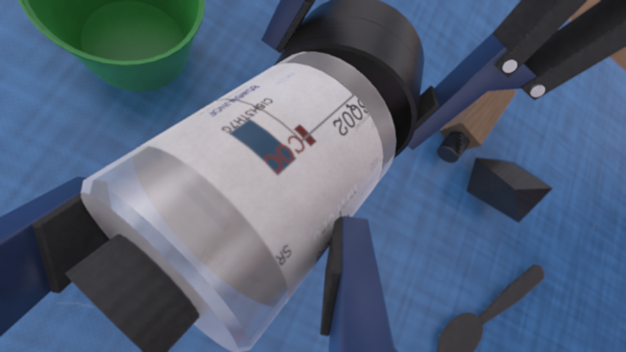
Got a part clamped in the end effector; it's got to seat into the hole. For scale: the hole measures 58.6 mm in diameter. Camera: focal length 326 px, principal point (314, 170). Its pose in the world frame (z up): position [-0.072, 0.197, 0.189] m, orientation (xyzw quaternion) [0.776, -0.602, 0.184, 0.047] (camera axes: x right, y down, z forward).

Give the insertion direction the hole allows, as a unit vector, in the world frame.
[0.90, -0.24, -0.37]
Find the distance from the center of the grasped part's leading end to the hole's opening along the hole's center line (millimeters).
9 mm
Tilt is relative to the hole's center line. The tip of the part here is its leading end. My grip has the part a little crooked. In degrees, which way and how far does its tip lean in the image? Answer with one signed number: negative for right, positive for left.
-19°
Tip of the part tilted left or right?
Right
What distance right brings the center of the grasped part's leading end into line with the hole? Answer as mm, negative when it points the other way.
2
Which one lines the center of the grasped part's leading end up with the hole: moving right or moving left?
Right
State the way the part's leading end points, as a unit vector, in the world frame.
[0.80, -0.54, -0.26]
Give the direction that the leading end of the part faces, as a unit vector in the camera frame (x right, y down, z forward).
[0.57, -0.57, 0.59]
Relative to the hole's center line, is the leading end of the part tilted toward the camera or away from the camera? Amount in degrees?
0°
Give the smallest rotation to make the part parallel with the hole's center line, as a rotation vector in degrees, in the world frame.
[8, 3, 17]
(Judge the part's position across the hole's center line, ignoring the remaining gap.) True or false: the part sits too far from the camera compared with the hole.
False
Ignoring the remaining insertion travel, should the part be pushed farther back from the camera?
Yes.
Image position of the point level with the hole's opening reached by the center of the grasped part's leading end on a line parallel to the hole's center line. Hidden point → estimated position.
(334, 109)
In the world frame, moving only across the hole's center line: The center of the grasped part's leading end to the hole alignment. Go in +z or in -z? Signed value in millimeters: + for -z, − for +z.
3
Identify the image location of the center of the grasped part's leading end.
(329, 123)
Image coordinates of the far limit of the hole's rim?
(318, 160)
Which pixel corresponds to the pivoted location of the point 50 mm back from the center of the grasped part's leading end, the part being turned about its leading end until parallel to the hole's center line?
(284, 238)
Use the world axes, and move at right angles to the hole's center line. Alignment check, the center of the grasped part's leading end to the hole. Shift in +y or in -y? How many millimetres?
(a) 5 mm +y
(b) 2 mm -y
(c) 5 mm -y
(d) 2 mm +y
b
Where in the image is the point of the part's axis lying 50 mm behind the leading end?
(233, 209)
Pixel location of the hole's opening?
(335, 117)
